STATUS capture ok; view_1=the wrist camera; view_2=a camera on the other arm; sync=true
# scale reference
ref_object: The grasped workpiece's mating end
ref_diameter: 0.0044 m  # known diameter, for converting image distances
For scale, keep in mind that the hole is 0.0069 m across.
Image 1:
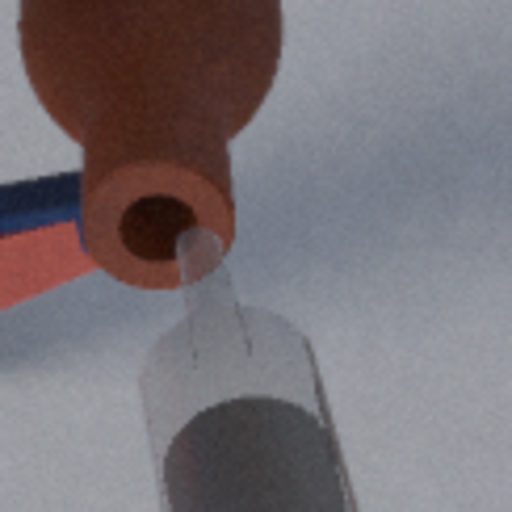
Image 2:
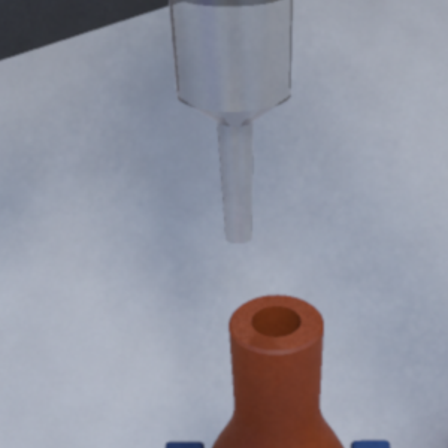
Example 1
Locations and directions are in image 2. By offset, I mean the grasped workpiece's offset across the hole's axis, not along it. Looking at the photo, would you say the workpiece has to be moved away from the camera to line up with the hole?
No
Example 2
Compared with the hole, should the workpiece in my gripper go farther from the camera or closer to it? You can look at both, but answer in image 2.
It should go closer to the camera.
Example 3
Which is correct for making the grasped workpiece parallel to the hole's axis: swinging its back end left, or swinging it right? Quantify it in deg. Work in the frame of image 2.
Left, 1°
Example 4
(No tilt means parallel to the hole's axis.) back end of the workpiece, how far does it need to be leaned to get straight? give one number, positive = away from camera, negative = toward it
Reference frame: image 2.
-5°
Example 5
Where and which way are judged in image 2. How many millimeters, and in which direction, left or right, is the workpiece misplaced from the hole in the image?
5 mm, left
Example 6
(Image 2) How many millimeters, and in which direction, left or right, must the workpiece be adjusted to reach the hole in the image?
5 mm, right
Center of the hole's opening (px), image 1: (158, 228)
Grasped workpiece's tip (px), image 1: (198, 245)
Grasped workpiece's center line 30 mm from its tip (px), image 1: (252, 485)
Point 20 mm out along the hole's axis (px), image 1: (164, 369)
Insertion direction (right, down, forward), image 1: [-0.06, -0.68, 0.73]
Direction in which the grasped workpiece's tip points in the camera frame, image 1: [-0.15, -0.67, 0.73]
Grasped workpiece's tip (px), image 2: (238, 237)
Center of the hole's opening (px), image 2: (276, 321)
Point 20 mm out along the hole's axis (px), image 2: (274, 185)
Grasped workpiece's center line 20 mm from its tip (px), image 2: (233, 72)
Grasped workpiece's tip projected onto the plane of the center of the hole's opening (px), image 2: (242, 304)
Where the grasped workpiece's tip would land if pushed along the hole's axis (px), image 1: (193, 173)
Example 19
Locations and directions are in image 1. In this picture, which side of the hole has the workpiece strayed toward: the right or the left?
It has strayed toward the right.
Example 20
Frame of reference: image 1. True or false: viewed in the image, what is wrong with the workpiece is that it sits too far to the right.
True
